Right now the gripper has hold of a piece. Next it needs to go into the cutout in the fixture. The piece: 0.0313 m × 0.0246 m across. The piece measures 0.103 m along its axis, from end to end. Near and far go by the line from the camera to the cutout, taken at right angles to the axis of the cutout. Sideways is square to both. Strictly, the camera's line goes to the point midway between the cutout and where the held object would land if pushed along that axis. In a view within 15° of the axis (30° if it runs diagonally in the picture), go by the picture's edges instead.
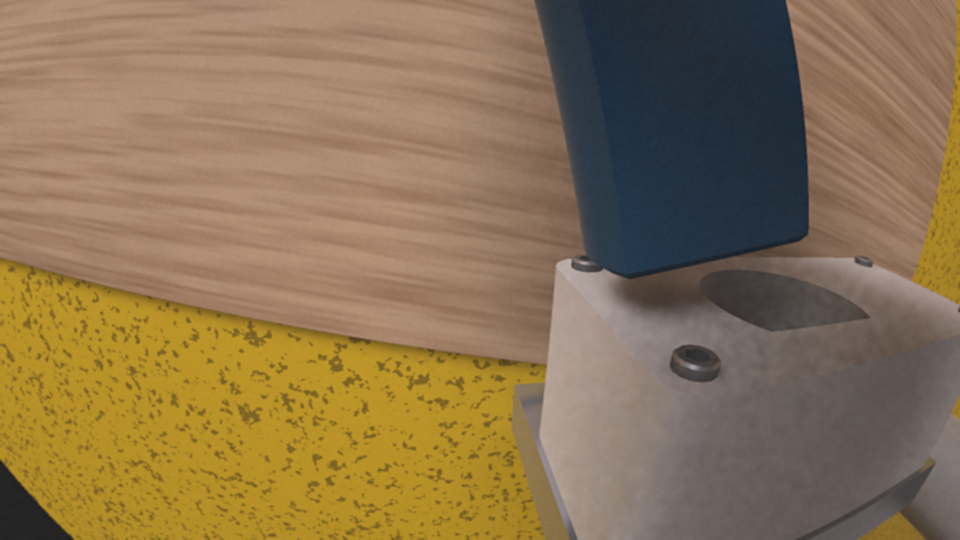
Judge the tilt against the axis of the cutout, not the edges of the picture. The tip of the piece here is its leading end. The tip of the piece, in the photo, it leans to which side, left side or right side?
right
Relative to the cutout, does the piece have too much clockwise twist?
Yes.
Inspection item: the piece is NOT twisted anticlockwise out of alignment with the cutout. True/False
True
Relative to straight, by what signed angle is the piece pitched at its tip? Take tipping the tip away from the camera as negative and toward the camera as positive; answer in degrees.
-9°
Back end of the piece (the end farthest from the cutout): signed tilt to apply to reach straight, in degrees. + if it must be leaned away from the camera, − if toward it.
9°
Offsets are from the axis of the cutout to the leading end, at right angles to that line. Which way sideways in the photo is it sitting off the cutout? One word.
left
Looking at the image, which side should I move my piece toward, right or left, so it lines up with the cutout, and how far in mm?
Right, 16.2 mm
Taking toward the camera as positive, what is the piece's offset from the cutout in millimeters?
16.8 mm
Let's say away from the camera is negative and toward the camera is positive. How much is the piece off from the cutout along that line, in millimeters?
+16.8 mm
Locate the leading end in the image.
[696, 240]
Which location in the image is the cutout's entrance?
[789, 300]
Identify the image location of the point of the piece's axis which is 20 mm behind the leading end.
[679, 90]
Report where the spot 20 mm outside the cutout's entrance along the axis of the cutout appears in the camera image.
[811, 182]
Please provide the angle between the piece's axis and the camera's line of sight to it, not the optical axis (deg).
71°
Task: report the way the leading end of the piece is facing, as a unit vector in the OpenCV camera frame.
[0.22, 0.91, 0.34]
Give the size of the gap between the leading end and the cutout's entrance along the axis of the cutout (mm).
10.3 mm
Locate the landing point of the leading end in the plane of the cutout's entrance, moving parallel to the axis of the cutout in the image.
[684, 311]
